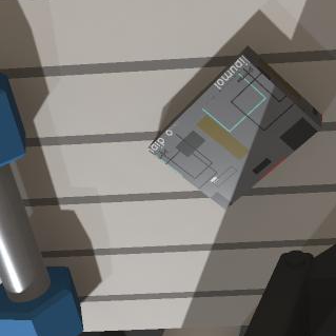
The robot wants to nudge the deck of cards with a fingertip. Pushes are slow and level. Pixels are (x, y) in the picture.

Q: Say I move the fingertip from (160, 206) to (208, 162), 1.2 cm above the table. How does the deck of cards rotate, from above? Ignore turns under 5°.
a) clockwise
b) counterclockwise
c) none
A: c
